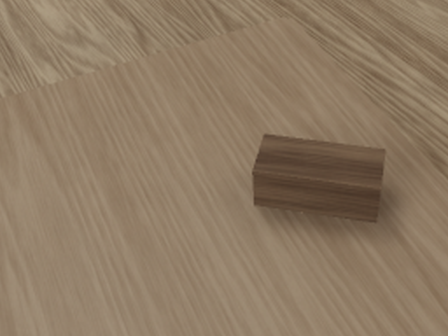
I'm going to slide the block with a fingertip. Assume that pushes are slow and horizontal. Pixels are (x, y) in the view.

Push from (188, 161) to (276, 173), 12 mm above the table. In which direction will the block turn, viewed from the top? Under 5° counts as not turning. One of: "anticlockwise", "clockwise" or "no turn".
no turn
